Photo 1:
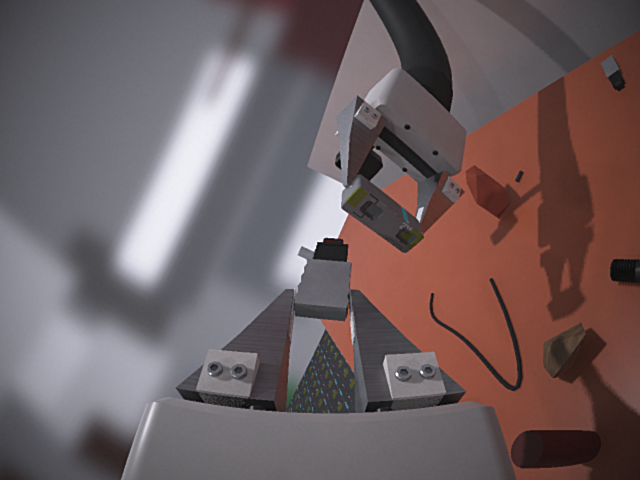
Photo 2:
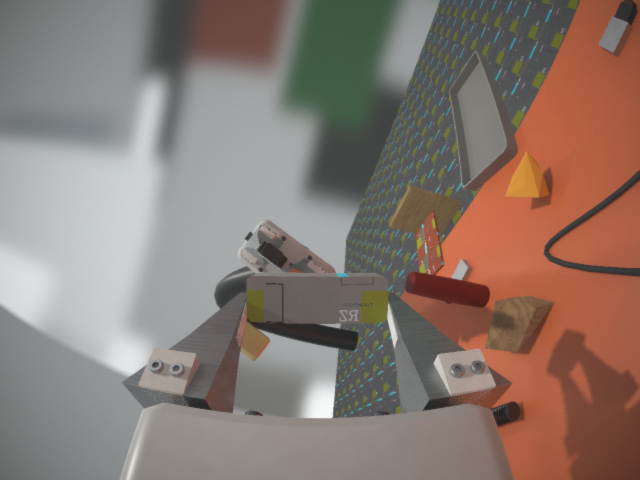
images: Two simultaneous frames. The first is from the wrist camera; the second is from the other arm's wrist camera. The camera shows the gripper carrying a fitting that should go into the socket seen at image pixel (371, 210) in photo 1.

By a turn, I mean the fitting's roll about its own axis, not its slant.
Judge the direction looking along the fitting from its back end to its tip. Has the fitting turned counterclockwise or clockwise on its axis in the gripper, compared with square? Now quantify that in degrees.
1 degree clockwise
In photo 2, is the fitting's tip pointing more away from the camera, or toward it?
Toward
